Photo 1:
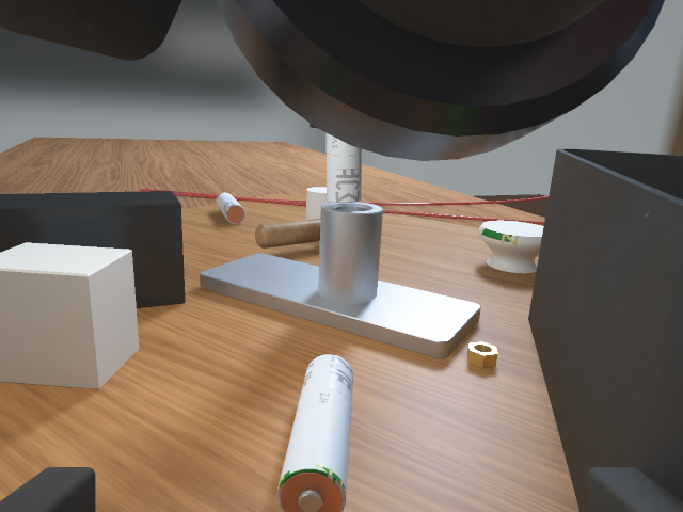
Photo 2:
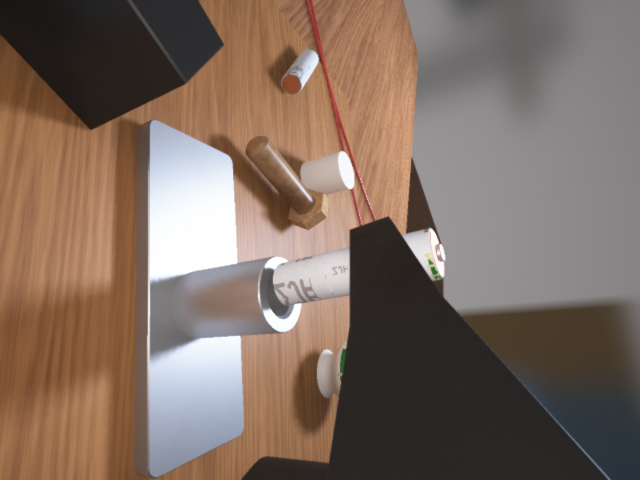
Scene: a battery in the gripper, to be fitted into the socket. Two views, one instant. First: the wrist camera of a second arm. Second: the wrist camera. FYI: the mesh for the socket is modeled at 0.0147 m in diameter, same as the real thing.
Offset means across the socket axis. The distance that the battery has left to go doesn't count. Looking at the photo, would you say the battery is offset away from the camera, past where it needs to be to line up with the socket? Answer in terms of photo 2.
No
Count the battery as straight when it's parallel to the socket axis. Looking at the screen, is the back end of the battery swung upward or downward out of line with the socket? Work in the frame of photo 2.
upward
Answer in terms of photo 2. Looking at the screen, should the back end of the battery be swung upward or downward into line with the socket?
downward
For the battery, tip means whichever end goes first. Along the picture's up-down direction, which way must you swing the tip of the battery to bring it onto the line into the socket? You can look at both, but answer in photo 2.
Upward
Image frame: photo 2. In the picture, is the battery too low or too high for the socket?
It's too high in the picture.
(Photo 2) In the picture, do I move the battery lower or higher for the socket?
Move it lower in the picture.
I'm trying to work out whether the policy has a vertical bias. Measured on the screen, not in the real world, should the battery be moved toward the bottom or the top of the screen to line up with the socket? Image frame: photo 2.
Bottom
